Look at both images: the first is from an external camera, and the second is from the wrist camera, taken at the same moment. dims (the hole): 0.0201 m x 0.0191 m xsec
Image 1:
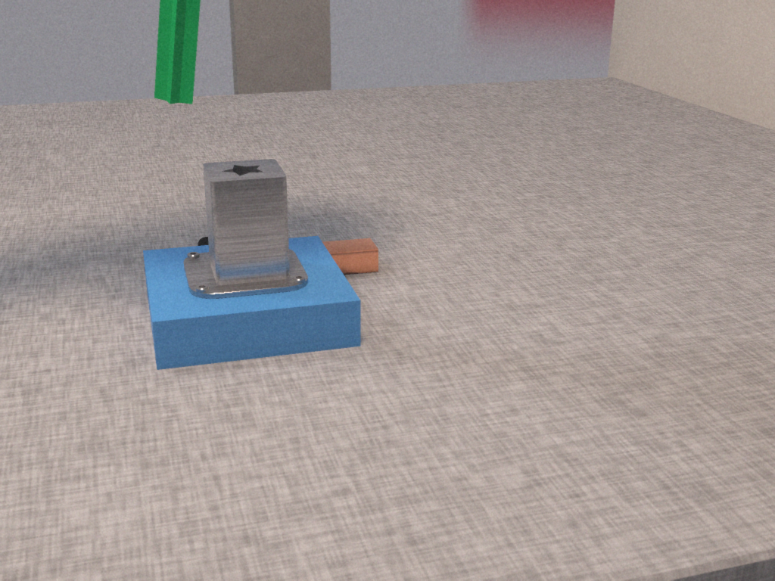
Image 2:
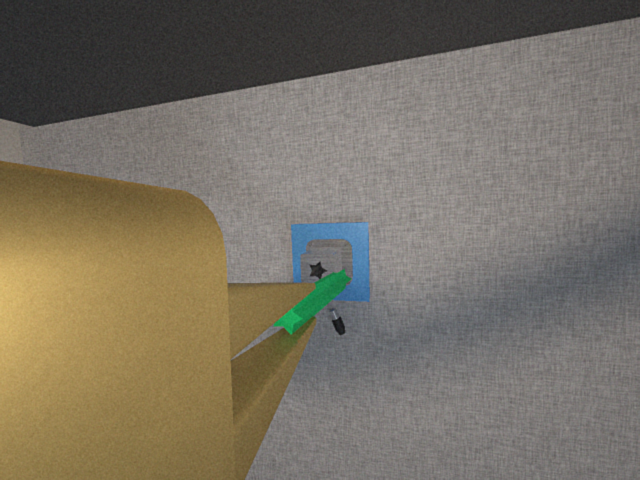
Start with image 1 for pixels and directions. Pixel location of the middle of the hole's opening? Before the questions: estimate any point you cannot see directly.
(243, 169)
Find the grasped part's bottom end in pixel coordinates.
(174, 99)
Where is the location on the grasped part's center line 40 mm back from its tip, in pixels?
(181, 7)
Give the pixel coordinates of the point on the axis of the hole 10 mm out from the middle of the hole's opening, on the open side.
(242, 148)
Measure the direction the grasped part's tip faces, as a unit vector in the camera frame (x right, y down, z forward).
[-0.16, 0.90, 0.40]
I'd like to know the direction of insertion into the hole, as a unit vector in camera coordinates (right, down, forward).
[-0.01, 0.92, 0.38]
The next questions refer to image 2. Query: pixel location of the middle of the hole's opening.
(317, 270)
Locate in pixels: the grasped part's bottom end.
(341, 278)
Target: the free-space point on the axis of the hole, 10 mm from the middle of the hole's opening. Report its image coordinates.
(315, 273)
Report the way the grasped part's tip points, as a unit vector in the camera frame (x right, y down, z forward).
[0.36, -0.02, 0.93]
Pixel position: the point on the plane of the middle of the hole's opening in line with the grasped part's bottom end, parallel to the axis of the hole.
(346, 269)
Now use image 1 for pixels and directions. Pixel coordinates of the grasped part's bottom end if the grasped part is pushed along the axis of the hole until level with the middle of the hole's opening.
(180, 174)
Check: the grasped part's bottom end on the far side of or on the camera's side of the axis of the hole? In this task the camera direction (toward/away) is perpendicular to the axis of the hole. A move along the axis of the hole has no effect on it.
Camera's side
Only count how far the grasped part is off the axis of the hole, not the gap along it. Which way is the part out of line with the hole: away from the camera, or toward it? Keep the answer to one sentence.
It is out of line toward the camera.
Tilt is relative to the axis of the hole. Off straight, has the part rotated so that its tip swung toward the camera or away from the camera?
Away from the camera
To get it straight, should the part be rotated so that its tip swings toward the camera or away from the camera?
Toward the camera
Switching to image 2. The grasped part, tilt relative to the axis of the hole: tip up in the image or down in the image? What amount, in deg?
Down, 3.2°
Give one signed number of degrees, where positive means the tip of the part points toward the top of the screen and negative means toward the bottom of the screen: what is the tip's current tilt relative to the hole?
-3.2
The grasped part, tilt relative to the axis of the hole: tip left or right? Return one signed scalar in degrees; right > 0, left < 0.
+8.0
